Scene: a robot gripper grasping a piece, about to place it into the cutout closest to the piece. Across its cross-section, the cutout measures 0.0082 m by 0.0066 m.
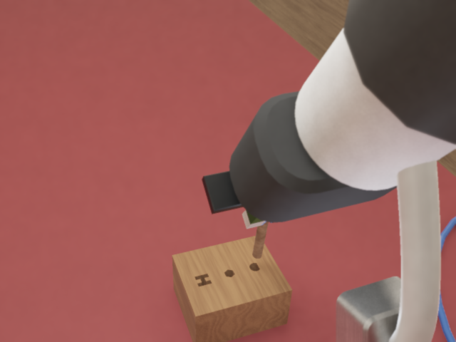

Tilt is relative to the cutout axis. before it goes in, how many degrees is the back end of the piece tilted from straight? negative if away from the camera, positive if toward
+7°
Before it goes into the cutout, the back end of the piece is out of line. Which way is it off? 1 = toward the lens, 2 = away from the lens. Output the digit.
1
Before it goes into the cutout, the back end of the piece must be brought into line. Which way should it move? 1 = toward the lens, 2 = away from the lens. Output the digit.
2
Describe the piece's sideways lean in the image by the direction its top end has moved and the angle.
Right, 4°
